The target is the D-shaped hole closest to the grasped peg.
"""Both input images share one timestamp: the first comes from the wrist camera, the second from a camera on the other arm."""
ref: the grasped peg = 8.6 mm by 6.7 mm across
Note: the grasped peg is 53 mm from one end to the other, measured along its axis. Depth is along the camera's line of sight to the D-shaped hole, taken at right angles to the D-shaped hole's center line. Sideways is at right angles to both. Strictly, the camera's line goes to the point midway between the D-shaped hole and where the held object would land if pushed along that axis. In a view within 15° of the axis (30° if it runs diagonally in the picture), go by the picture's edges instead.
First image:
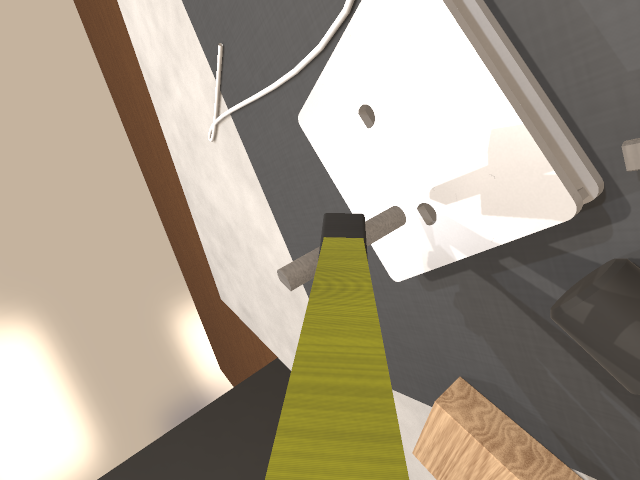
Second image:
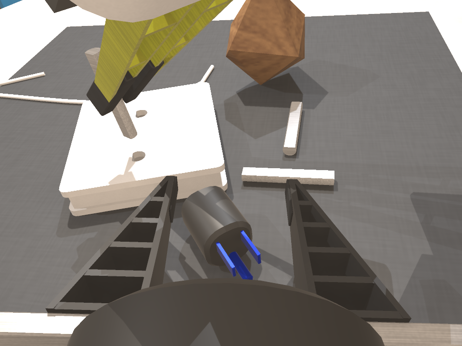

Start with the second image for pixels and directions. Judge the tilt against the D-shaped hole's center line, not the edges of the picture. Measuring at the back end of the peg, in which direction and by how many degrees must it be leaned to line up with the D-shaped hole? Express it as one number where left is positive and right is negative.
-5°
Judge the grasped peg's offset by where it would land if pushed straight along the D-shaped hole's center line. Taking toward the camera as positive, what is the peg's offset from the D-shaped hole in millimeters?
-5.3 mm
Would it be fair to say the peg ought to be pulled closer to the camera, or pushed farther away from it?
pulled
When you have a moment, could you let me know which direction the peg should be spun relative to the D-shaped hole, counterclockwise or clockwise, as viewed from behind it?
Clockwise
